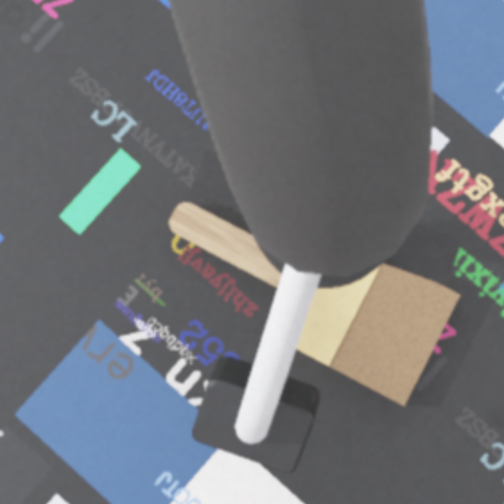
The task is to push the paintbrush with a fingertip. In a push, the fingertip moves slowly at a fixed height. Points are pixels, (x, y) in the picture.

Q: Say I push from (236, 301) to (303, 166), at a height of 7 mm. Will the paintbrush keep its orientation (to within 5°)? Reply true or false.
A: false
